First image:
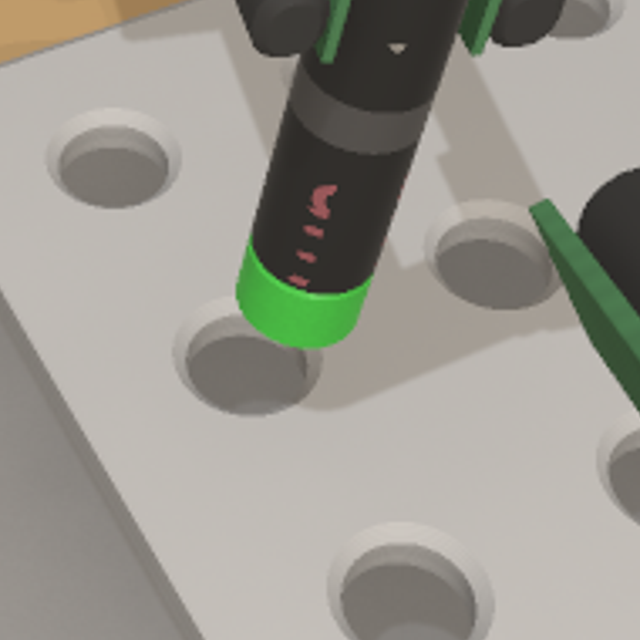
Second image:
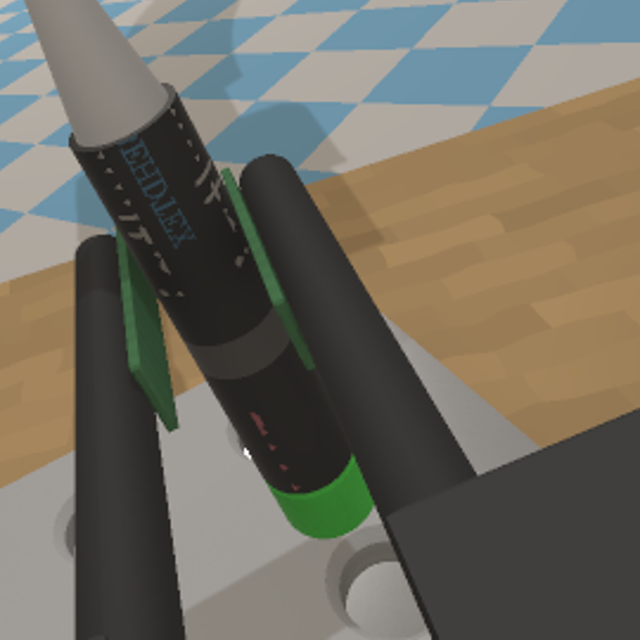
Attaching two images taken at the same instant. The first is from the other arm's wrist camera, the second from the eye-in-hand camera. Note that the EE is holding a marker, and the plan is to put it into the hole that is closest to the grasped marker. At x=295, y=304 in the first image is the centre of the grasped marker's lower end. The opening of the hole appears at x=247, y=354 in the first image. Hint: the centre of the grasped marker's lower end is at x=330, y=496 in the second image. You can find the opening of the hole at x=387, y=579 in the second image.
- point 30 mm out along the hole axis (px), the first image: x=262, y=200
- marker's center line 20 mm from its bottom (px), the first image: x=330, y=192
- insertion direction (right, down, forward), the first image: [0.01, 0.71, 0.71]
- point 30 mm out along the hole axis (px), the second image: x=340, y=434
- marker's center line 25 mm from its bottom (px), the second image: x=267, y=381
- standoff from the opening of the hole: 15 mm
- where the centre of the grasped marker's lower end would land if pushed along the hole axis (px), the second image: x=353, y=562
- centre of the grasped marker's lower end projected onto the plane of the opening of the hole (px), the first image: x=287, y=376

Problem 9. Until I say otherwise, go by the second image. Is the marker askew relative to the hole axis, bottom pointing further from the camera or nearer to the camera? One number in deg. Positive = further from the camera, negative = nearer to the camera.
1

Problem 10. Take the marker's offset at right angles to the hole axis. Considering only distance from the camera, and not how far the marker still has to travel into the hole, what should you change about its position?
Move it closer to the camera

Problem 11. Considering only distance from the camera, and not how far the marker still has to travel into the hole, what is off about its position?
It is too far from the camera

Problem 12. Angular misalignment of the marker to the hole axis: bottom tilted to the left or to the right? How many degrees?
8° right

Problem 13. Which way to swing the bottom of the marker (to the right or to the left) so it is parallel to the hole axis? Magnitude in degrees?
8° left

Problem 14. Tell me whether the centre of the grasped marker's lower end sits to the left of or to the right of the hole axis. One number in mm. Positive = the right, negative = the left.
-4

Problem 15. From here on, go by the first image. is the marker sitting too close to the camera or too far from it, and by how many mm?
too close to the camera, 3 mm

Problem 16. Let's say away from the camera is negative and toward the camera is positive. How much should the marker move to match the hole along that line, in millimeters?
-3 mm
